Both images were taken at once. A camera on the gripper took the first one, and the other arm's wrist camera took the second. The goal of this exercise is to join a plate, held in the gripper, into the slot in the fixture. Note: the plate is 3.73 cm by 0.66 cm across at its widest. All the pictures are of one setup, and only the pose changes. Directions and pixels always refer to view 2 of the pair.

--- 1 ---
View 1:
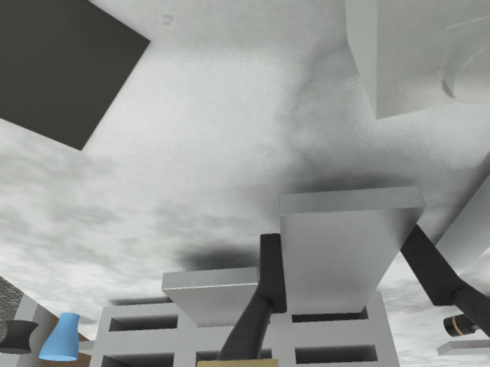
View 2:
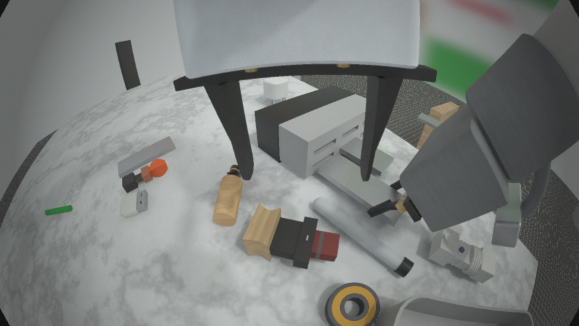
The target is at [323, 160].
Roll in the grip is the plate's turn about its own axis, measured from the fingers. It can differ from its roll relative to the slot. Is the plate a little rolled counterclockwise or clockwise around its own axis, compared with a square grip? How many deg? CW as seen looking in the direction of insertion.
1 deg clockwise
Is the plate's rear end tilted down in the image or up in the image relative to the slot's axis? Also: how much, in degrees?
1 deg down

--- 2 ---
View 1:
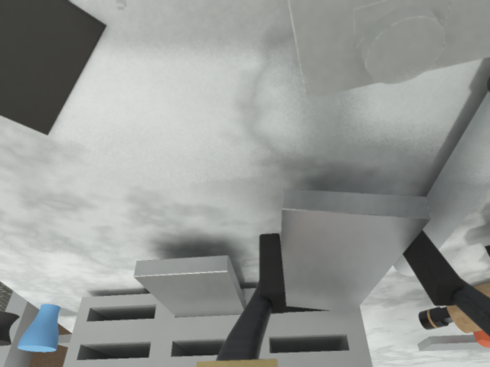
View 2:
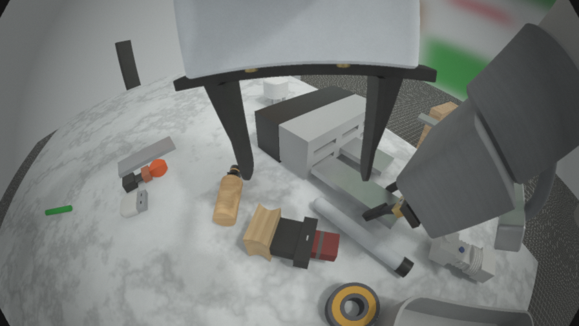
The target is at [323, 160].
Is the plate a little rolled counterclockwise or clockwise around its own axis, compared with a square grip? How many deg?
8 deg clockwise

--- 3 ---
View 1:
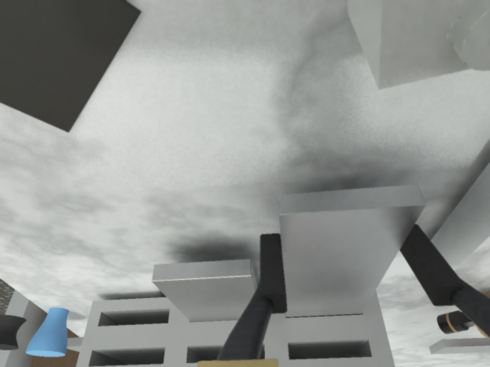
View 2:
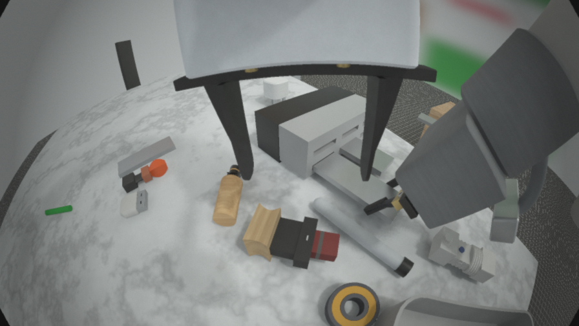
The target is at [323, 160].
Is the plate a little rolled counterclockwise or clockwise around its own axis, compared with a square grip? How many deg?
0 deg
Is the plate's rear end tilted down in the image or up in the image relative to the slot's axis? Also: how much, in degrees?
0 deg

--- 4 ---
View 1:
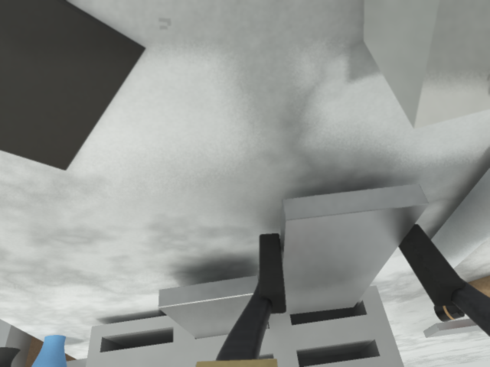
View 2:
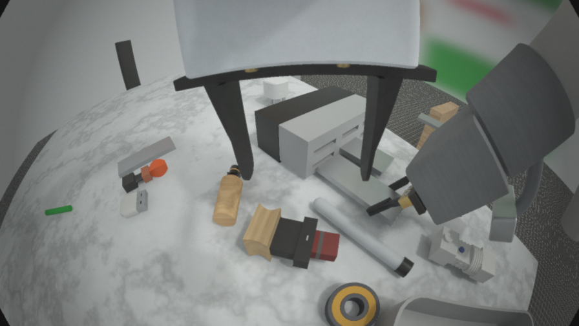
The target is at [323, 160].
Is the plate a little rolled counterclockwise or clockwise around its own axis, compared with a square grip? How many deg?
4 deg counterclockwise
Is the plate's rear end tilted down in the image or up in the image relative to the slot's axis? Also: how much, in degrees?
2 deg down
